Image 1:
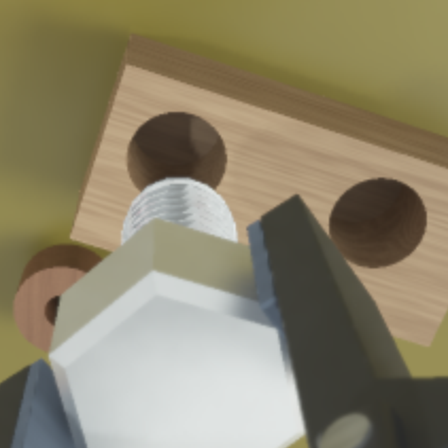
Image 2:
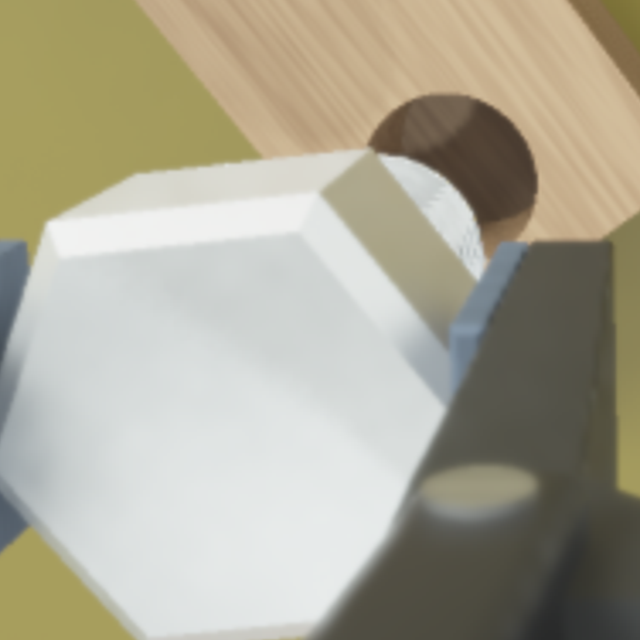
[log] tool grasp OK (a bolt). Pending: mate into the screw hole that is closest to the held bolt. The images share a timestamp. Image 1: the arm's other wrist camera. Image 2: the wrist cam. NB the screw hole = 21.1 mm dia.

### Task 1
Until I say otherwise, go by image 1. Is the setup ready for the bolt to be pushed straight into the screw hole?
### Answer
Yes. It's lined up and straight, so push it straight in.
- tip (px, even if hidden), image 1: [179, 228]
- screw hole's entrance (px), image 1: [176, 160]
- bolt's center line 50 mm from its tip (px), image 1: [181, 371]
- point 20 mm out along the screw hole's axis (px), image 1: [177, 194]
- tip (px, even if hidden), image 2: [386, 251]
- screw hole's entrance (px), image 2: [449, 181]
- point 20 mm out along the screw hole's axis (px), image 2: [420, 215]
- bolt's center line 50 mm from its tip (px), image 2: [251, 406]
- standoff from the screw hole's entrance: 37.4 mm
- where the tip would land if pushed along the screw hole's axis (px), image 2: [447, 181]
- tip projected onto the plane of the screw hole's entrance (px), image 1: [177, 159]
